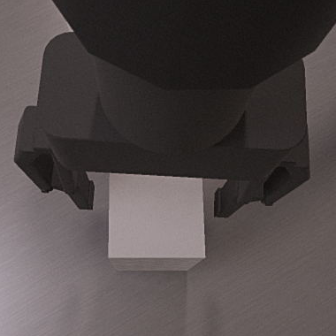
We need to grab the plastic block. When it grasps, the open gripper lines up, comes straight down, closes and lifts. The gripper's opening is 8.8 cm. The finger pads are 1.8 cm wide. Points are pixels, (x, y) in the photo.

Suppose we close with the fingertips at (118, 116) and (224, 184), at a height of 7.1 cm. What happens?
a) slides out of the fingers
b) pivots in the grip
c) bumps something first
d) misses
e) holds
a
